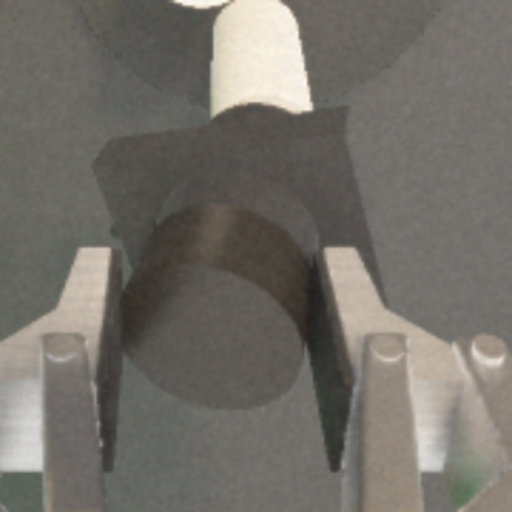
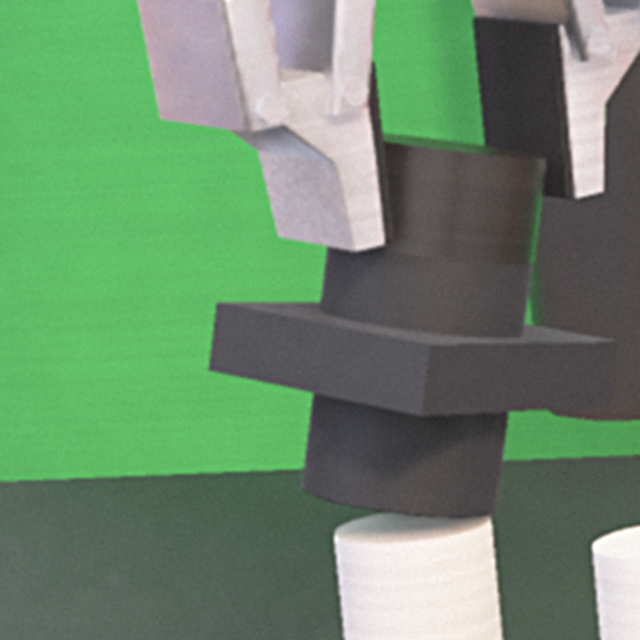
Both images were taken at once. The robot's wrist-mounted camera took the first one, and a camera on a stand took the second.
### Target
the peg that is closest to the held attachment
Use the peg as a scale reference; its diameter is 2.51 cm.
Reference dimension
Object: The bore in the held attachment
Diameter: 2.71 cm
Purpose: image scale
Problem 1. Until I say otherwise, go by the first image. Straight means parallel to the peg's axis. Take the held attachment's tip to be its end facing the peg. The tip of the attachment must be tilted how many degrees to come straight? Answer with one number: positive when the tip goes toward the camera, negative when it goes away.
+6°

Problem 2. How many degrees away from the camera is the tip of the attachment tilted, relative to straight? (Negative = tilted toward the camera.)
6°

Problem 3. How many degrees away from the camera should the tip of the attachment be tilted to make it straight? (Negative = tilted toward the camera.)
-6°

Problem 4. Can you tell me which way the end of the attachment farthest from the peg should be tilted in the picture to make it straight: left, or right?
Right

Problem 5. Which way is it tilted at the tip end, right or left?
right

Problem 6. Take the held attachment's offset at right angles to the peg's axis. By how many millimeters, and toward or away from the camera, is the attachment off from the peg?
3.8 mm away from the camera.

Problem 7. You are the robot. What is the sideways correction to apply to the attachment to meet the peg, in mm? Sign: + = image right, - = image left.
+0.9 mm
